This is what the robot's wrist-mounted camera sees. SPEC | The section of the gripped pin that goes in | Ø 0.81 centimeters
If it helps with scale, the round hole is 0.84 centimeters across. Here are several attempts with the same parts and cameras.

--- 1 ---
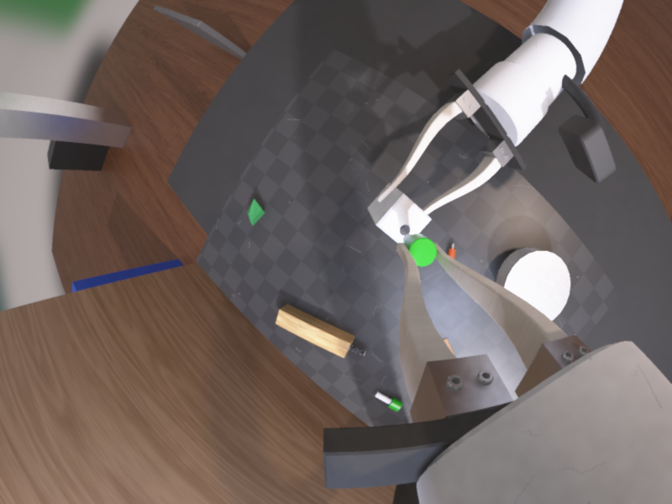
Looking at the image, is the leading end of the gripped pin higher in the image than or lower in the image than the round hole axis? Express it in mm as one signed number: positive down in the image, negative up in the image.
3.0
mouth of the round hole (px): (404, 230)
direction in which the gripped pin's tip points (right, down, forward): [0.07, -0.21, 0.97]

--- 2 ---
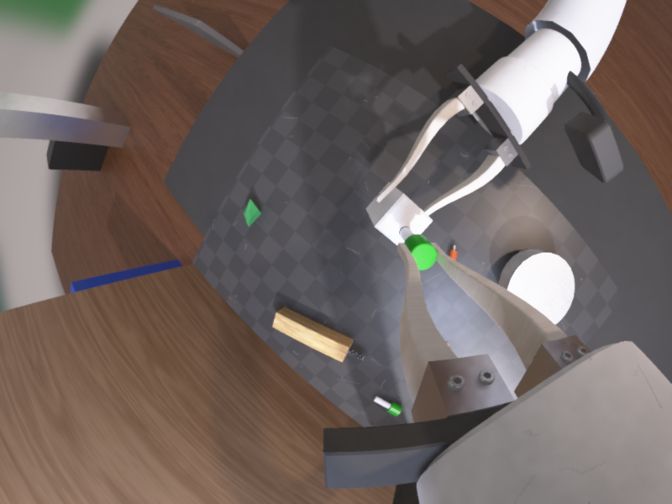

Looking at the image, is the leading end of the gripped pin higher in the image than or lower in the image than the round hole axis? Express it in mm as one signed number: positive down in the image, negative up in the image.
0.0
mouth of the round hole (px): (404, 232)
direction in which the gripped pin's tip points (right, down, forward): [-0.01, -0.40, 0.92]

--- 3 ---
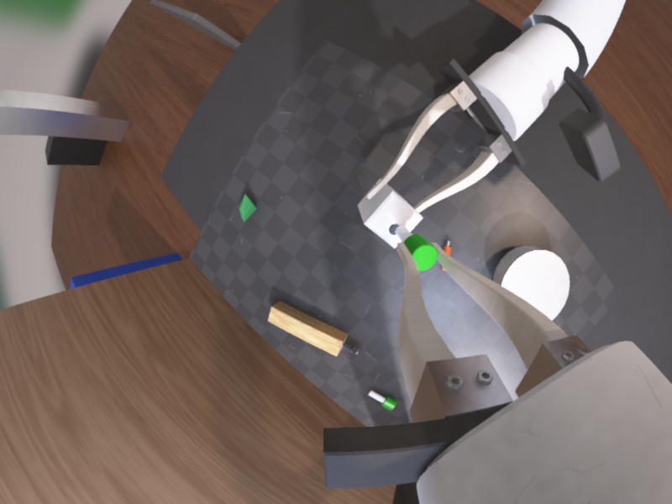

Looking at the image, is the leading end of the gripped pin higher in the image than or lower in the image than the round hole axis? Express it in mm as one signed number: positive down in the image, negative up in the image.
0.0
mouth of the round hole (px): (394, 229)
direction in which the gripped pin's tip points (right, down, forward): [-0.12, -0.44, 0.89]

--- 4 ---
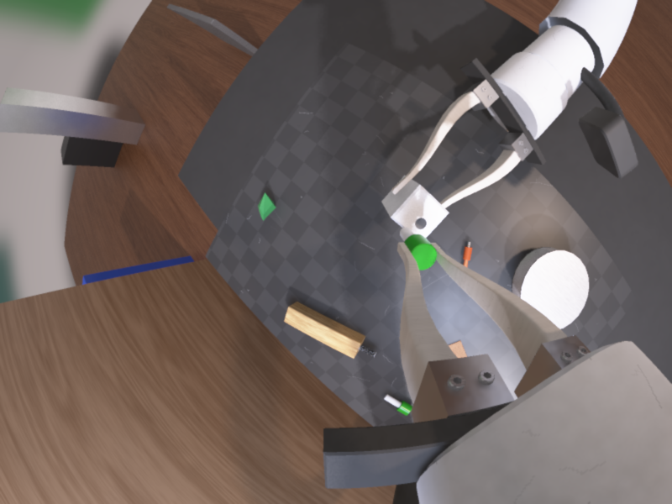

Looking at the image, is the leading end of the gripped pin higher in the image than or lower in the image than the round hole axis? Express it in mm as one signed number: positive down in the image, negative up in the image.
6.7
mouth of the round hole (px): (420, 223)
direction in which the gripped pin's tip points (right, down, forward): [-0.01, -0.40, 0.92]

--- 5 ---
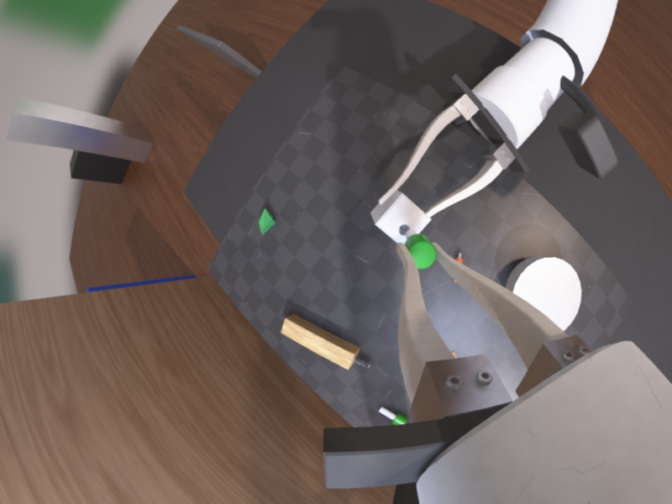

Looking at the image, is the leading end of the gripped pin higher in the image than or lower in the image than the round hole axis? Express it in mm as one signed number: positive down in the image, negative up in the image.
0.9
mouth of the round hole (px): (404, 230)
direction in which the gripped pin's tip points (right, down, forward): [0.11, -0.33, 0.94]

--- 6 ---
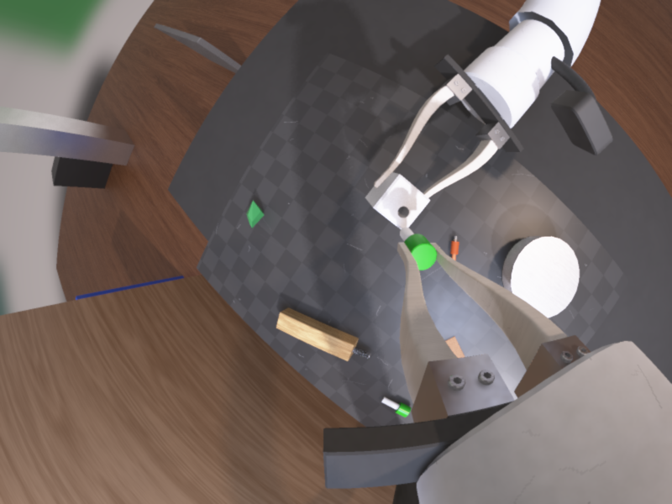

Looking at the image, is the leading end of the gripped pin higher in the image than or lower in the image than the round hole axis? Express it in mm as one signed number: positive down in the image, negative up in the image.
12.5
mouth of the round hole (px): (403, 212)
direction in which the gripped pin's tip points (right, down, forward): [-0.01, -0.40, 0.92]

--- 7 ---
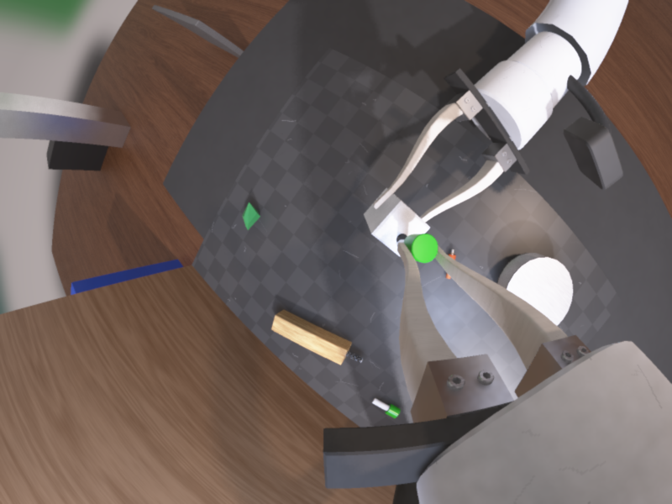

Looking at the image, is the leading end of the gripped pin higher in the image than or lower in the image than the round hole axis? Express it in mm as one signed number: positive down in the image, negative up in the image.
3.8
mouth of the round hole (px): (402, 239)
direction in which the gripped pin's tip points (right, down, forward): [-0.08, -0.06, 1.00]

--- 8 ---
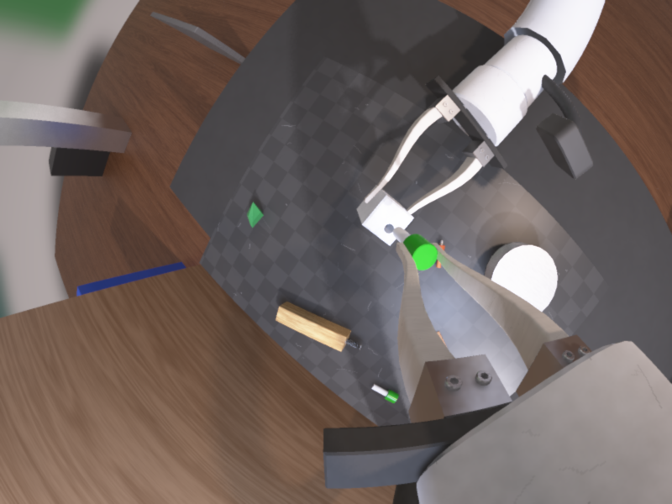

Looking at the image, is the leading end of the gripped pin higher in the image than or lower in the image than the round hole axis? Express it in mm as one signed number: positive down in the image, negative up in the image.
-7.3
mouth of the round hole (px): (389, 228)
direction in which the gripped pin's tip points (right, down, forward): [-0.18, -0.41, 0.90]
